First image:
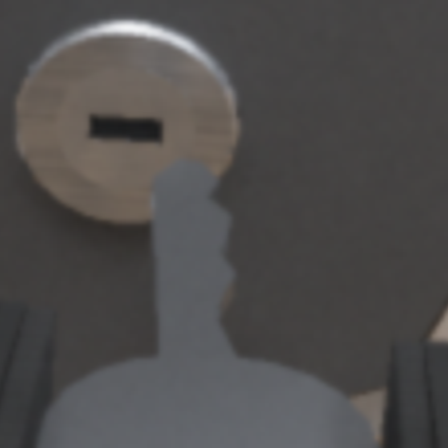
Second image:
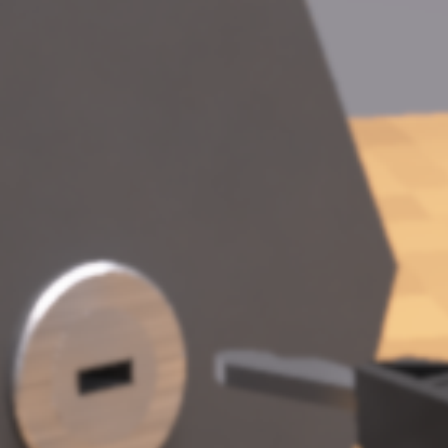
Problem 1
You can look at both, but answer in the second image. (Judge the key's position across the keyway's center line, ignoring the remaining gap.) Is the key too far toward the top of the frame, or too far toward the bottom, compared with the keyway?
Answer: Too far toward the top

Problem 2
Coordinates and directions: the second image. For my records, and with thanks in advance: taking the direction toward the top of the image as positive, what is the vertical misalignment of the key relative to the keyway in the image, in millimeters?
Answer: +2.8 mm

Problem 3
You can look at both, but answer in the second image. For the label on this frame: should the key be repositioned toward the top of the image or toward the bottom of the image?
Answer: Bottom

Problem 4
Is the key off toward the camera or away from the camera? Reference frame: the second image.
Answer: away from the camera

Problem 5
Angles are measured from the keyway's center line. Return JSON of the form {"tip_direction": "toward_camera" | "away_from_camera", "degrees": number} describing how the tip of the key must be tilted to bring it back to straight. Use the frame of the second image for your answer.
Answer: {"tip_direction": "away_from_camera", "degrees": 4}

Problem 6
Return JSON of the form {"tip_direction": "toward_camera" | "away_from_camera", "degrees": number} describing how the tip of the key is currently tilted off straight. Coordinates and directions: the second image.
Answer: {"tip_direction": "toward_camera", "degrees": 4}
